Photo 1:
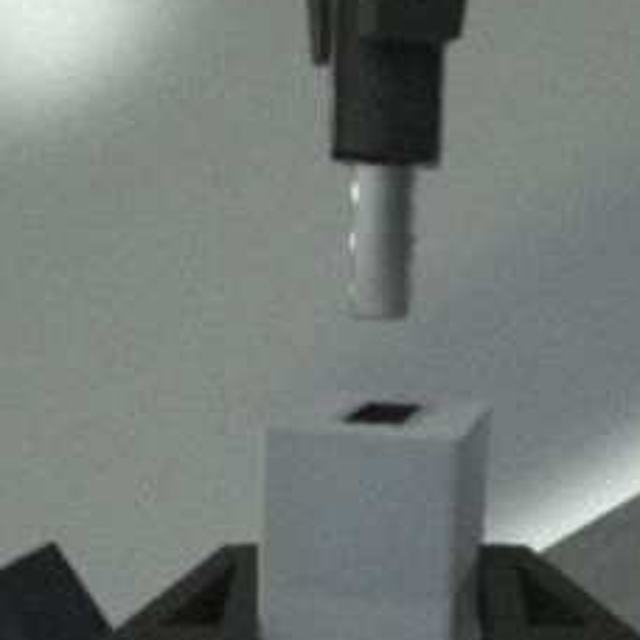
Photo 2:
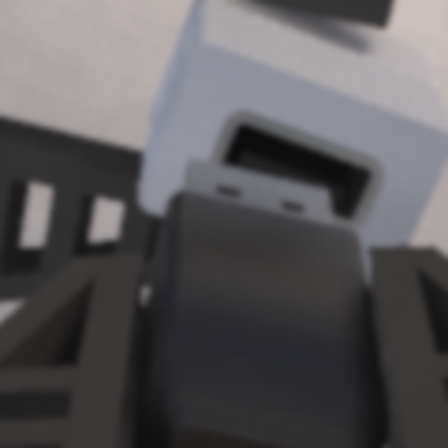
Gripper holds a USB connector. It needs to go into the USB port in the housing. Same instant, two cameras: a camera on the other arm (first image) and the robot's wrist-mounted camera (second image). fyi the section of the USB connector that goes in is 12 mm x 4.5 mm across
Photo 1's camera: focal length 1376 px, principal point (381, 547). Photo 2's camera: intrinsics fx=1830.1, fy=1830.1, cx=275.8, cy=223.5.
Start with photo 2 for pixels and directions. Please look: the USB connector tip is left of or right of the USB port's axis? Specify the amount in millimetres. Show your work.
Tip at (252, 197), USB port at (296, 171)
Gap along the axis ≈ 8.8 mm
Pushed straight in, it lands at (251, 159)
Its miss has a component of 43.7 px left
Scale that way ≈ 11.49 px/mm
Offset = 43.7 / 11.49 = 3.8 mm
So: Left, 3.8 mm
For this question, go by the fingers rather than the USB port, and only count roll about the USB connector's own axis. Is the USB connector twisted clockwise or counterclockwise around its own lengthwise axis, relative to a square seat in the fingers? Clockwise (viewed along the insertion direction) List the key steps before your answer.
Across its tip, its midline runs from (181, 180) to (322, 214)
Square in the fingers, that would run from (179, 200) to (325, 195)
So it's rolled about 16° clockwise
So: Clockwise
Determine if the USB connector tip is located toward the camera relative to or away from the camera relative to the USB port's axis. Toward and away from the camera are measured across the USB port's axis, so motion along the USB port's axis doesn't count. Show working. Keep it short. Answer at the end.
Photo 2: tip at (252, 197), USB port at (296, 171)
Photo 1: tip at (383, 314), USB port at (384, 413)
Let g be the gap along the axis, d the offset away from photo 2's camera, and s the offset to the right in photo 2
s ≈ -3.8 mm
In photo 2 it looks 1.8 mm out along the axis: 0.36 g + 0.93 d + 0.03 s = 1.8
In photo 1 it looks 8.1 mm out along the axis: 0.99 g + 0.04 d + 0.14 s = 8.1
Solving: g = 8.8 mm, d = -1.3 mm
So: Toward
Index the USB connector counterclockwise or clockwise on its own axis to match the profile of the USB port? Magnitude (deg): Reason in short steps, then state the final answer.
Across its tip, its midline runs from (181, 180) to (322, 214)
Matched to the USB port, that would run from (184, 172) to (319, 221)
So it's rolled about 7° counterclockwise
So: Clockwise, 7 degrees
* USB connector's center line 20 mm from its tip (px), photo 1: (391, 61)
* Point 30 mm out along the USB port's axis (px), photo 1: (396, 50)
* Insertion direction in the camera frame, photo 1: [-0.03, 0.97, 0.24]
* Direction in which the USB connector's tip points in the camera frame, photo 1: [-0.03, 0.97, 0.23]
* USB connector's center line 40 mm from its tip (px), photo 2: (260, 439)
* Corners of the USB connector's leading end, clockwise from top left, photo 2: (188, 155), (329, 189), (315, 238), (175, 205)
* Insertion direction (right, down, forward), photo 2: [-0.02, -0.39, 0.92]
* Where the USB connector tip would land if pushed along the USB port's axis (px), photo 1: (379, 420)
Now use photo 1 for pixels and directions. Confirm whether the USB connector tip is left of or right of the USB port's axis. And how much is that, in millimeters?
Left, 0.4 mm
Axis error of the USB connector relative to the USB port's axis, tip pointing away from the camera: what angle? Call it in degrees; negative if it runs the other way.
0
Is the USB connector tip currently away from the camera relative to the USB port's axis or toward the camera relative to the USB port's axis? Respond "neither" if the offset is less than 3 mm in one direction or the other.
Toward
